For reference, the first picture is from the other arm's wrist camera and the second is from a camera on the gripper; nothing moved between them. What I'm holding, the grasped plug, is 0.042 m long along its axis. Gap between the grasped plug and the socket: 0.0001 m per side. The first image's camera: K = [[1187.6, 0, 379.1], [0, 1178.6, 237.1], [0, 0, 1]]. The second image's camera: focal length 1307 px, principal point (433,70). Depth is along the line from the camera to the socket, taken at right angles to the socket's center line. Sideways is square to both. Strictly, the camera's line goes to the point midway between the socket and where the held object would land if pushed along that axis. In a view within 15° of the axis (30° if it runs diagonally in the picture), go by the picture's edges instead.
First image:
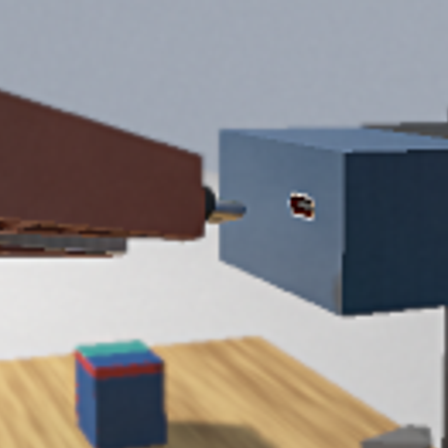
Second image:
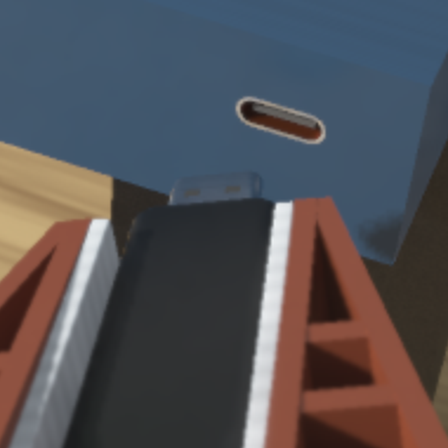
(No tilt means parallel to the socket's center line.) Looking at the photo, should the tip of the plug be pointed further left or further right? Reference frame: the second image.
It should be pointed further right.
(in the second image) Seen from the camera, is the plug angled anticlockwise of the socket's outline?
Yes
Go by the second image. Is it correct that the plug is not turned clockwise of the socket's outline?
Yes
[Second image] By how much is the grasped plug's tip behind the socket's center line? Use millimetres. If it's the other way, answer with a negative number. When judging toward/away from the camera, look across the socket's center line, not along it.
1
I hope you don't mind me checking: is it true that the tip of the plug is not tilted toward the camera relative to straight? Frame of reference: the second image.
Yes
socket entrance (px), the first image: (302,206)
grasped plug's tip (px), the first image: (229,213)
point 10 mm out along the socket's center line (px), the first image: (238,209)
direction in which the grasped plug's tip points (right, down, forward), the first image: [0.72, 0.08, 0.69]
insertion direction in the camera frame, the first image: [0.89, -0.06, 0.46]
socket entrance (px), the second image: (280,120)
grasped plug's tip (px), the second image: (218,184)
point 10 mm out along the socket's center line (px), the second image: (243,180)
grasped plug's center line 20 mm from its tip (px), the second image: (191,313)
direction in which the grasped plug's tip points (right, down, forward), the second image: [-0.04, -0.43, 0.90]
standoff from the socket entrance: 11 mm
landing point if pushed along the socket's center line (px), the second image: (260,120)
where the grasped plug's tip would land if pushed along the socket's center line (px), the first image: (296,209)
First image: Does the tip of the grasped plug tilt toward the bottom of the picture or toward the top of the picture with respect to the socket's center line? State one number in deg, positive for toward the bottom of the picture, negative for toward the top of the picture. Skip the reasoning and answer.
8
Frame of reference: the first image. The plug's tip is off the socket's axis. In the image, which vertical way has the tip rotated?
Down
